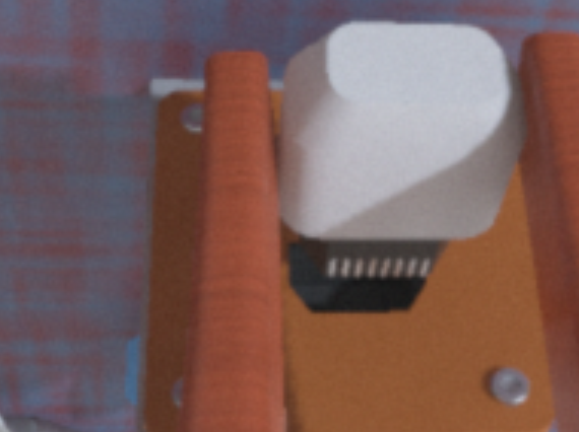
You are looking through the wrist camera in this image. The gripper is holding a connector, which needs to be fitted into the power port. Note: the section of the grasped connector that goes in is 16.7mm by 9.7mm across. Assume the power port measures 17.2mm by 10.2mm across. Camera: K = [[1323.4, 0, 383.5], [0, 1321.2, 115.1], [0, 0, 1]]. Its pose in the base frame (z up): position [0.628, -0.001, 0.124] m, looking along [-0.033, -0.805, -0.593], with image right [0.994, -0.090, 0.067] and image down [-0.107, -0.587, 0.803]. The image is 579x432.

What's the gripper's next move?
Swing the connector's back end 2° away from the viewer, pivoting on its tip. Shift the connector 1 mm to the left and 5 mm away from the viewer. Then push it straight in.
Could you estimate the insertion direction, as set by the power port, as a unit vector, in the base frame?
[-0.18, -0.98, 0.00]
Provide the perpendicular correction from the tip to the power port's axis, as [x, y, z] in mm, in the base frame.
[-0.2, 0.0, -4.8]
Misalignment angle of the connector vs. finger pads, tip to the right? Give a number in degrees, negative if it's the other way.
-8
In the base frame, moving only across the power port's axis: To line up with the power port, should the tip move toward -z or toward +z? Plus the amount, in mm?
5 mm -z
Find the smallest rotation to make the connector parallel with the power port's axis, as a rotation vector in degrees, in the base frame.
[-2, 0, 1]
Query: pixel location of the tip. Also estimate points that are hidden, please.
(373, 237)
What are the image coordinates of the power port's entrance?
(357, 276)
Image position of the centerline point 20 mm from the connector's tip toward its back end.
(397, 140)
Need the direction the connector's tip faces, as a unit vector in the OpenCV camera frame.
[-0.12, 0.56, 0.82]
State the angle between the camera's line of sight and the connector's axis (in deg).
30
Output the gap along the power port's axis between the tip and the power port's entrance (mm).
17
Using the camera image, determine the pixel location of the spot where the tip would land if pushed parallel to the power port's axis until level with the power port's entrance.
(361, 311)
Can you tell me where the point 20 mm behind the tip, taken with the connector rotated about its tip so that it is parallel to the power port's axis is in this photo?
(391, 133)
